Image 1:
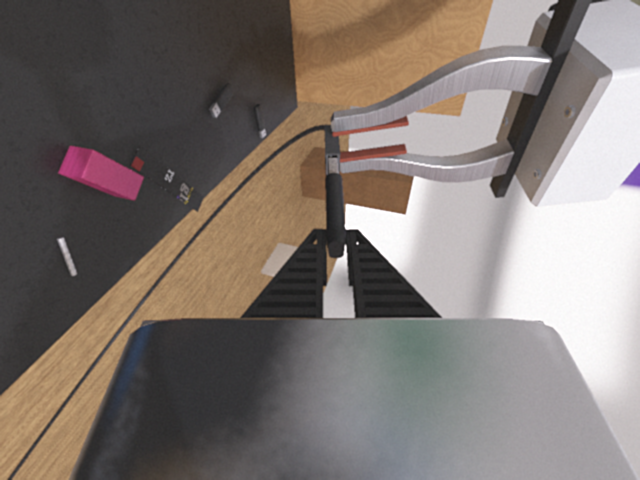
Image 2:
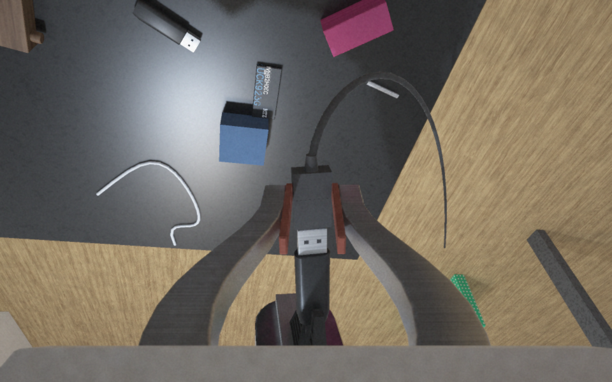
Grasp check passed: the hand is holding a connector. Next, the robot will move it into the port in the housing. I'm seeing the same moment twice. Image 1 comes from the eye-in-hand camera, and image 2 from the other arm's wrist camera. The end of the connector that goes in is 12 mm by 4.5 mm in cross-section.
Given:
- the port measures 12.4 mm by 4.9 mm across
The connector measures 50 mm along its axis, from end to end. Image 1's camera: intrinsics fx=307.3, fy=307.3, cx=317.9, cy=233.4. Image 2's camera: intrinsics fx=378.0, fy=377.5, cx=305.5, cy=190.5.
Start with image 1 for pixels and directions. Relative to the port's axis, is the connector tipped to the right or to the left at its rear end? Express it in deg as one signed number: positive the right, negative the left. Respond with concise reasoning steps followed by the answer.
Tip at [332, 167]
50 mm back along its center line: [336, 249]
If it were straight, that would be at [336, 249]
The difference has a component of 0.1 px to the right
At about 2.46 px/mm, that's 0.1 / 2.46 = 0.0 mm
Its rear end leans asin(0.0 / 50) = 0° that way
Final answer: 0

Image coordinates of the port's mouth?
[332, 165]

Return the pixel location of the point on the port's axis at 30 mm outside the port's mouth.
[334, 209]

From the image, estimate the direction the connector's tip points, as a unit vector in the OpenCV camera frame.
[0.00, -0.80, 0.60]

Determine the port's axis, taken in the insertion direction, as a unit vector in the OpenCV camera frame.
[0.00, -0.80, 0.60]

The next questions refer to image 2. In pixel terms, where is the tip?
[311, 227]

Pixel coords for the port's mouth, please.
[311, 223]

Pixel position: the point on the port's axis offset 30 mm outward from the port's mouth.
[312, 282]

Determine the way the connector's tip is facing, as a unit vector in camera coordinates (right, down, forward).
[-0.02, -0.90, -0.43]

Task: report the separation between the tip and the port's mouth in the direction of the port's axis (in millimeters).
1.5

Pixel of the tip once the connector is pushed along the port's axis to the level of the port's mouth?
[311, 223]

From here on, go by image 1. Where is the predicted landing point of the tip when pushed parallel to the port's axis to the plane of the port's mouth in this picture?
[332, 165]
